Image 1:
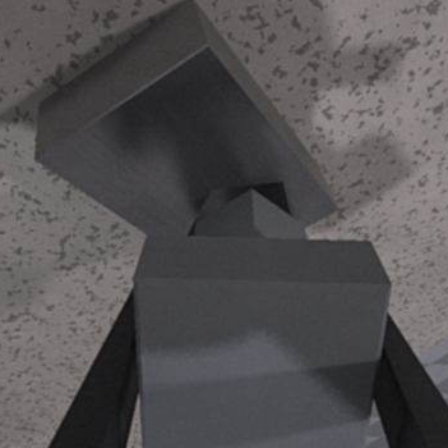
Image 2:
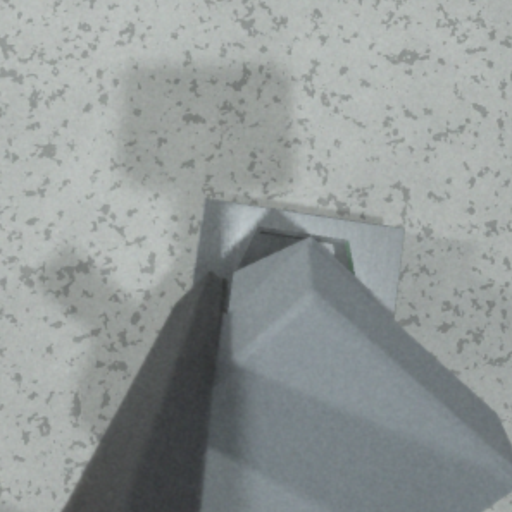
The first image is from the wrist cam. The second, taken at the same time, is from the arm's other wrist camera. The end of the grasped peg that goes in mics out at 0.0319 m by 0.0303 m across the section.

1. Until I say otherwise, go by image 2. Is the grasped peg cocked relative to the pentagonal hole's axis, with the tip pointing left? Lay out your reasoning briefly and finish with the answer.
Tip at (299, 301)
50 mm back along its center line: (309, 467)
If it were straight, that would be at (341, 327)
The difference has a component of 27.9 px left
At about 6.41 px/mm, that's 27.9 / 6.41 = 4.4 mm
Its back end leans asin(4.4 / 50) = 5° that way, so its tip points right
So: no

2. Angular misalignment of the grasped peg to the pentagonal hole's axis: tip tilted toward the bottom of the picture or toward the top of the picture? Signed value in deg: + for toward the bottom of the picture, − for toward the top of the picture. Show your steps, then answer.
Tip at (299, 301)
50 mm back along its center line: (309, 467)
If it were straight, that would be at (341, 327)
The difference has a component of 148.2 px toward the bottom of the picture
At about 6.66 px/mm, that's 148.2 / 6.66 = 22.3 mm
Its back end leans asin(22.3 / 50) = 26° that way, so its tip points toward the top of the picture
So: -26
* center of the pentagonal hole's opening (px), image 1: (244, 219)
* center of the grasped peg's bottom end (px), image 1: (249, 239)
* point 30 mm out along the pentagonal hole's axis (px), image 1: (271, 308)
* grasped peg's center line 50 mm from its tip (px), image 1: (256, 371)
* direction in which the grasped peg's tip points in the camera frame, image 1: [0.02, -0.34, 0.94]
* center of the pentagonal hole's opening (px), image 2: (295, 296)
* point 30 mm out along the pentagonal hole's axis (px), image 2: (313, 307)
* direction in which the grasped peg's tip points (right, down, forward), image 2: [0.02, -0.34, 0.94]
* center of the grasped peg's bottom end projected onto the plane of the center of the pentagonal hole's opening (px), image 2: (294, 298)
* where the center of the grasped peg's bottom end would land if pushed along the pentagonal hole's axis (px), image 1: (243, 219)

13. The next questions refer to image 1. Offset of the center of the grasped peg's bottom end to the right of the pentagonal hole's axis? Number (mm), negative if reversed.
-0.2
